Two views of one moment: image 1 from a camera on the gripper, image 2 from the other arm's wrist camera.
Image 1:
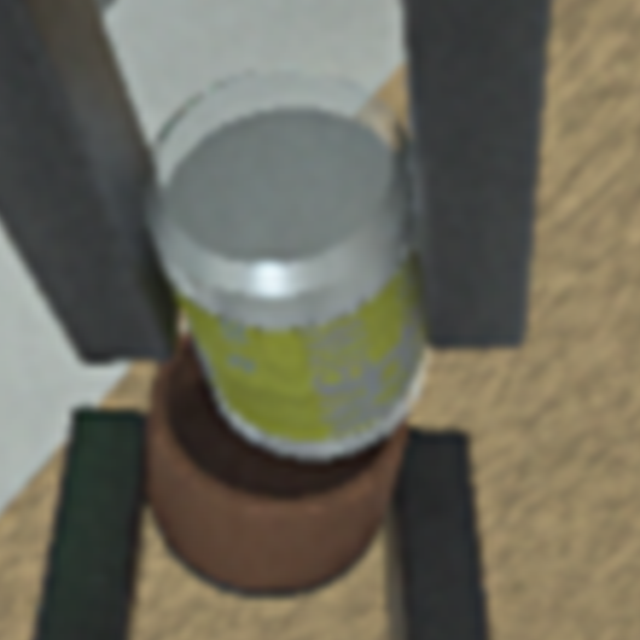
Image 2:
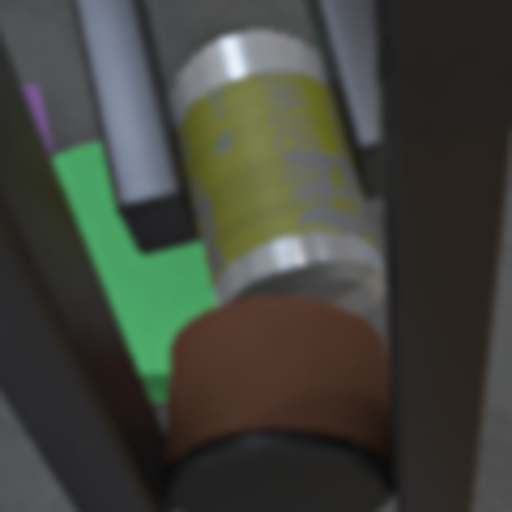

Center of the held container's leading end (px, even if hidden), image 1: [320, 363]
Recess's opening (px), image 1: [281, 400]
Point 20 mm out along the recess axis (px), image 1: [294, 300]
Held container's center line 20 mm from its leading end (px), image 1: [302, 282]
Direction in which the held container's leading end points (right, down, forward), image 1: [0.04, 0.46, 0.89]
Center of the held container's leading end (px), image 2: [305, 314]
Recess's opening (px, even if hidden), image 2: [278, 356]
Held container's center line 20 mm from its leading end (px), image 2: [277, 201]
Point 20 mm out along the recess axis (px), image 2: [278, 249]
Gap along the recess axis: 8 mm
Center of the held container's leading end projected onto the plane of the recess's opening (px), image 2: [306, 356]
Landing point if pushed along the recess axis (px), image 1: [314, 399]
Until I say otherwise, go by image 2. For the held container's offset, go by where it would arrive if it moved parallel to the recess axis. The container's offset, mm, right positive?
4 mm
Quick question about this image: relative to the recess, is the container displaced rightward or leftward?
It's displaced rightward.
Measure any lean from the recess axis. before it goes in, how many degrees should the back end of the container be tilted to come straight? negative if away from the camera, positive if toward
-9.3°
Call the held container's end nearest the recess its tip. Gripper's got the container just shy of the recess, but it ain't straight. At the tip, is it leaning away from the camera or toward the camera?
Away
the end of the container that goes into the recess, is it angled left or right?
right
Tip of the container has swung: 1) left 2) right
2
